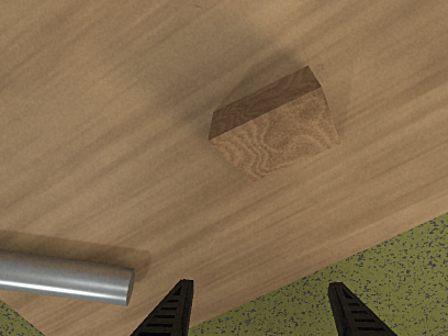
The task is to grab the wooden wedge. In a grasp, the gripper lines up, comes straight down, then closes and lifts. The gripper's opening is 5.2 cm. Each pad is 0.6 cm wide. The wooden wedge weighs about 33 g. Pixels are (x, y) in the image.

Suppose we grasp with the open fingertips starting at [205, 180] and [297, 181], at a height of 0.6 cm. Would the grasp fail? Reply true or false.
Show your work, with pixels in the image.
Way in: clear.
The fingers overlap it by 0.2 cm from their tips.
They meet a corner or a slope.
That's too steep for friction to hold.
Answer: true
